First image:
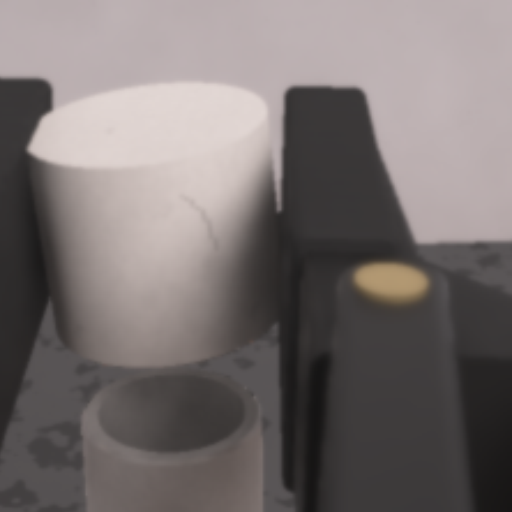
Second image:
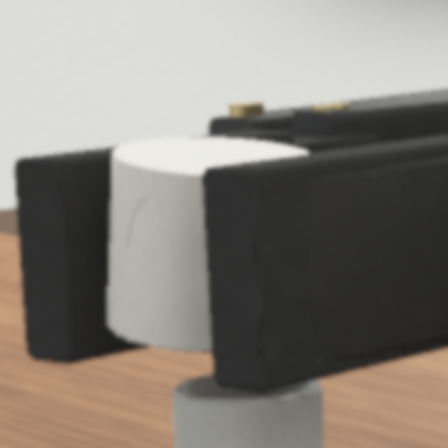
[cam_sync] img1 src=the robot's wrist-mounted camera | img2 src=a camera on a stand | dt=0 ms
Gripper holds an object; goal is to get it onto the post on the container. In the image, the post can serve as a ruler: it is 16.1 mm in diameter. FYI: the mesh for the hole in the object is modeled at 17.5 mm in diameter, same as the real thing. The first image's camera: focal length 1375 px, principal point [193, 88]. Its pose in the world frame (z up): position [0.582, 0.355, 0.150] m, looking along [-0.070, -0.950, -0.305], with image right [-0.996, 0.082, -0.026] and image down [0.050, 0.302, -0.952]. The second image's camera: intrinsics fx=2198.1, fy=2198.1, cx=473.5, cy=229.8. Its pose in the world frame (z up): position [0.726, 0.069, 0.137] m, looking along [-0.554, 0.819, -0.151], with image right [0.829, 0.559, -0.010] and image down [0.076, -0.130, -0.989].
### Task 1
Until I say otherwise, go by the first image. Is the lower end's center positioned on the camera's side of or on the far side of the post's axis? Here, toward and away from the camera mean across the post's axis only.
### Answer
far side
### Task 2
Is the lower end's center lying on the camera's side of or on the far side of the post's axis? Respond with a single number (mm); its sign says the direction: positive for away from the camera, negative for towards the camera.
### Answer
+5
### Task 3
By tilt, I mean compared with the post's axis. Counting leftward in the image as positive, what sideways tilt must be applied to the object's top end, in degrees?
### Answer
-5°
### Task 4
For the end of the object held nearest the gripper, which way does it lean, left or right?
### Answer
left
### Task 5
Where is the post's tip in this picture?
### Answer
[171, 411]
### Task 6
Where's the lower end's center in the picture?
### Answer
[171, 310]
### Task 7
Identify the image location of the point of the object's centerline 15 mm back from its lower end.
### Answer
[150, 157]
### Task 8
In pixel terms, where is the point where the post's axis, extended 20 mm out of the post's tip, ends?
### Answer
[164, 203]
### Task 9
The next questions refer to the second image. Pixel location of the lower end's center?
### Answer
[210, 326]
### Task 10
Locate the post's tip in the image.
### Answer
[247, 385]
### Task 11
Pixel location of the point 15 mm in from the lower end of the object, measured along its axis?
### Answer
[215, 187]
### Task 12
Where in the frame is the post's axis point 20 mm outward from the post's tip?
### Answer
[243, 201]
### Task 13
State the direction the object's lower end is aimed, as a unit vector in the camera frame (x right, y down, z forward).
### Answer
[-0.06, 0.98, 0.21]
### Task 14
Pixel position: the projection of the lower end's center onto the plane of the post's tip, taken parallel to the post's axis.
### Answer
[212, 394]
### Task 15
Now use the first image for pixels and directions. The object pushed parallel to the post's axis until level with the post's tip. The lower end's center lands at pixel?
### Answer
[174, 381]
